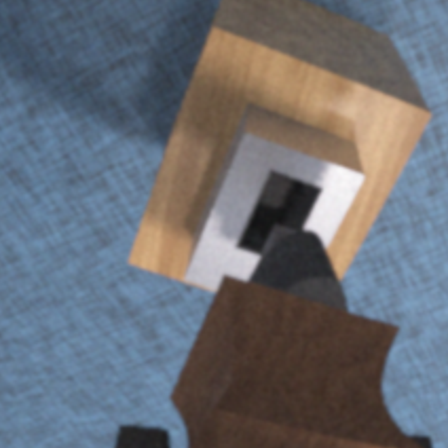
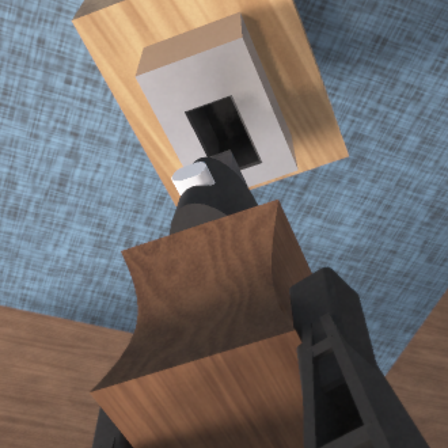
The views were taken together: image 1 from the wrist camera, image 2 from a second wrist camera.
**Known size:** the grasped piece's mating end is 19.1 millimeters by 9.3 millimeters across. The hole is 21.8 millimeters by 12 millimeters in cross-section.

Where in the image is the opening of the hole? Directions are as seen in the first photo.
(278, 218)
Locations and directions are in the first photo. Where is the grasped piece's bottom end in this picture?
(277, 246)
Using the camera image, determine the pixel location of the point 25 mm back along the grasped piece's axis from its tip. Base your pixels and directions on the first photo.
(278, 323)
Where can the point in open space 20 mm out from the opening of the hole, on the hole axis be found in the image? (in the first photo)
(278, 269)
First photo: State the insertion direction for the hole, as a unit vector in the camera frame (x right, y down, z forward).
[-0.05, -0.44, 0.90]
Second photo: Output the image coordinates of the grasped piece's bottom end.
(228, 169)
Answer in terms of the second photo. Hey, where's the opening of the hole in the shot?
(224, 138)
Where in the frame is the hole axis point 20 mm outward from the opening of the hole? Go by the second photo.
(225, 184)
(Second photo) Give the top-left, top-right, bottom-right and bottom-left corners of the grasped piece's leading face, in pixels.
(211, 156), (230, 149), (245, 181), (226, 187)
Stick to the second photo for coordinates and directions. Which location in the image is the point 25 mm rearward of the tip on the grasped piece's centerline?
(229, 240)
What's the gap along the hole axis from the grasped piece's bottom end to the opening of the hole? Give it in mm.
13 mm
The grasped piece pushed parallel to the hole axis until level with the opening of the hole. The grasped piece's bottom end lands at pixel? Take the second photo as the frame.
(227, 140)
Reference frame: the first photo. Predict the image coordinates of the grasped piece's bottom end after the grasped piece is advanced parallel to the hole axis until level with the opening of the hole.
(277, 214)
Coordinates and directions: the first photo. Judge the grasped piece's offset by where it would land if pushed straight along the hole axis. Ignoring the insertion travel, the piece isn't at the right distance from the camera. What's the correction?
Move it farther from the camera.
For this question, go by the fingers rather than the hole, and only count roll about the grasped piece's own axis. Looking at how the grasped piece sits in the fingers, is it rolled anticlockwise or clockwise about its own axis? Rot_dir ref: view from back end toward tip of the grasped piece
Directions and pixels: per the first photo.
clockwise
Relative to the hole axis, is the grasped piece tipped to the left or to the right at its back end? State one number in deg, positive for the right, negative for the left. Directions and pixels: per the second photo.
0
